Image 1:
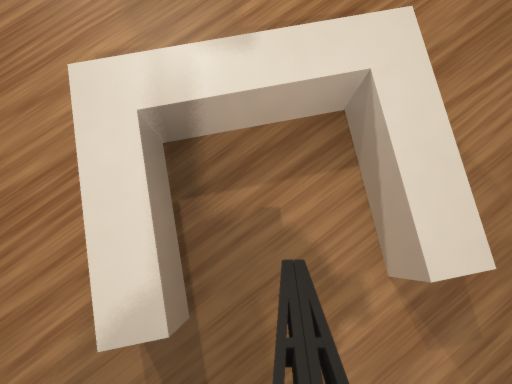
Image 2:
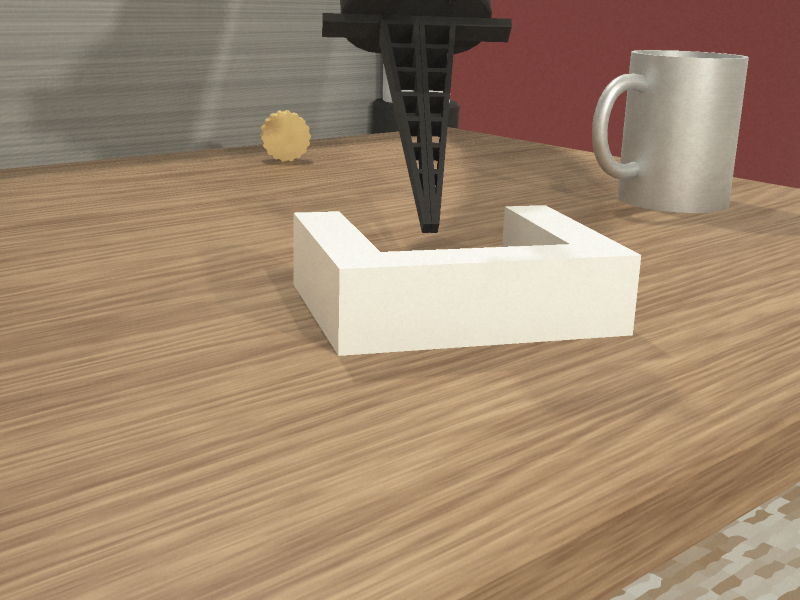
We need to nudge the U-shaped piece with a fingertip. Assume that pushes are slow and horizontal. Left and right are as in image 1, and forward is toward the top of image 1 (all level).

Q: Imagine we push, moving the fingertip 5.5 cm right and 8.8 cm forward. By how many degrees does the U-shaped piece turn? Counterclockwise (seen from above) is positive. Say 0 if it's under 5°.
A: 21

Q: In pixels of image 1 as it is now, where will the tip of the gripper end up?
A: (430, 30)

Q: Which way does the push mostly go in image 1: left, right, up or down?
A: up
